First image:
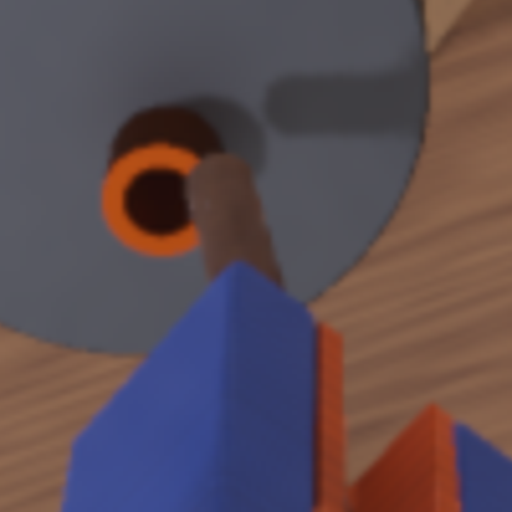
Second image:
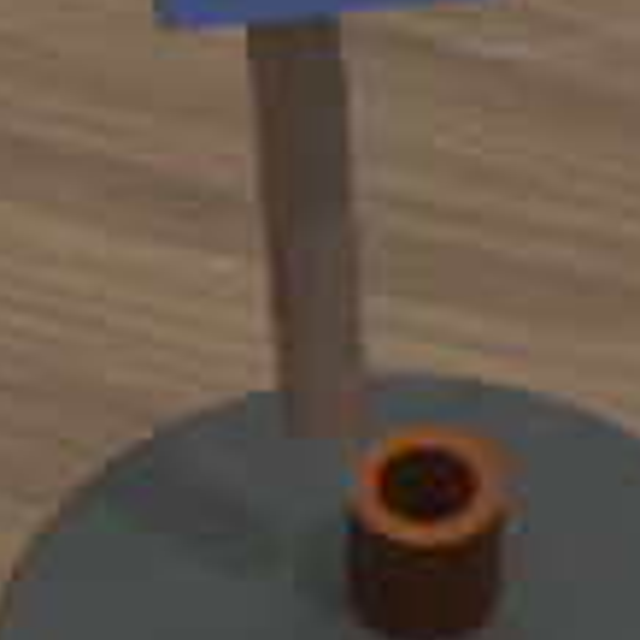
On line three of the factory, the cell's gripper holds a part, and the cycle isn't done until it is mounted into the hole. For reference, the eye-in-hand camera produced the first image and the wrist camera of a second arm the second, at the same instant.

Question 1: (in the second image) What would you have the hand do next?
Tilt the part's back end 4° right and 9° toward the camera, pivoting on its leading end. Shift the part 6.0 mm right and 0.5 mm toward the camera. Then slide it straight in.
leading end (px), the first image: (220, 184)
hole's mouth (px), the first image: (161, 201)
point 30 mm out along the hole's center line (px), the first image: (136, 371)
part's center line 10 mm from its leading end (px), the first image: (236, 245)
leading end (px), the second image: (326, 423)
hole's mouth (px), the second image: (426, 484)
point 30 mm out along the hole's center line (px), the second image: (434, 117)
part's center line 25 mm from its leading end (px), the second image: (296, 70)
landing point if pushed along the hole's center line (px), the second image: (326, 477)
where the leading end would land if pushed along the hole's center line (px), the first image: (222, 161)
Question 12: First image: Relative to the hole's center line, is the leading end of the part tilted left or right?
left
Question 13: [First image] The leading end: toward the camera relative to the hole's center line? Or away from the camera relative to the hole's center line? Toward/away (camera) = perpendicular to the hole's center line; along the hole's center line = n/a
toward
